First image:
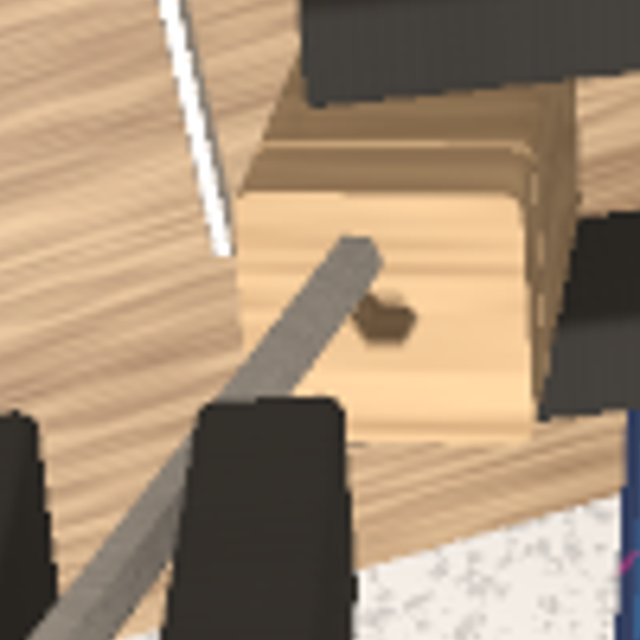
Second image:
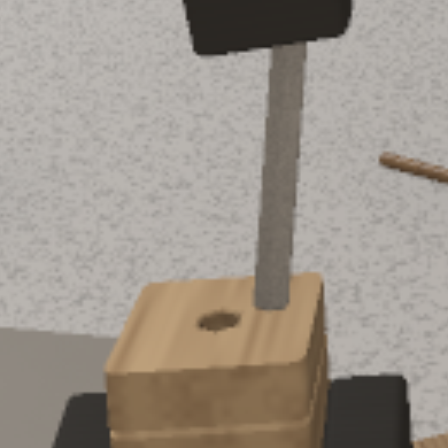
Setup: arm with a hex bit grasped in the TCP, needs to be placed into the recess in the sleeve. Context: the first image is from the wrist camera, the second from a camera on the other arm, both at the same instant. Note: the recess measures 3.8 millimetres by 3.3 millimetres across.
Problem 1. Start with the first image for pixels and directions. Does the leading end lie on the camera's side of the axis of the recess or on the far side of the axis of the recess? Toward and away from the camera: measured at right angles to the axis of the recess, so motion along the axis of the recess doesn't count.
camera's side
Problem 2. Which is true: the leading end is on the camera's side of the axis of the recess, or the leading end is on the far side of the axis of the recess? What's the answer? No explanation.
camera's side
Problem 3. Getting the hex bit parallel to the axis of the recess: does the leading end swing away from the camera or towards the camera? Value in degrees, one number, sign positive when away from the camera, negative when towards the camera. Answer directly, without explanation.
-4
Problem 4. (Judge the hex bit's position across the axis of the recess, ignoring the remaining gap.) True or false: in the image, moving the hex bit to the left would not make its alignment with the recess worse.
False
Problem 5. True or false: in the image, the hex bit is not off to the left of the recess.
False
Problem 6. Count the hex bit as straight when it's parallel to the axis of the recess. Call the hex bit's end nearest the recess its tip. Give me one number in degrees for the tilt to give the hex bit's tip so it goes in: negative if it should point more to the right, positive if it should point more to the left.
+10°
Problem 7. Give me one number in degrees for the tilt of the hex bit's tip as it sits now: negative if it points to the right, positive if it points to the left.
-10°
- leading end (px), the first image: [358, 258]
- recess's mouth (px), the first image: [384, 319]
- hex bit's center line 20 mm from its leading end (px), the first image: [221, 439]
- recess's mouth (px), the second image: [219, 319]
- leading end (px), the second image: [270, 306]
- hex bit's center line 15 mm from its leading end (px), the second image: [283, 126]
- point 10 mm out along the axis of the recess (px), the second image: [210, 204]
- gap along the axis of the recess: 0.4 mm
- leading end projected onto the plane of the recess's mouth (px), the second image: [271, 310]
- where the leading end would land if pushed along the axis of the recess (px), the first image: [359, 254]
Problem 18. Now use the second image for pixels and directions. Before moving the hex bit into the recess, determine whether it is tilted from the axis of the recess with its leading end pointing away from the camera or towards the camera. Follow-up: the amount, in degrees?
7 degrees towards
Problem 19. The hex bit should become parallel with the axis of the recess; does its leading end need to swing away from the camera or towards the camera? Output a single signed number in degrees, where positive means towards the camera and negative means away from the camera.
-7
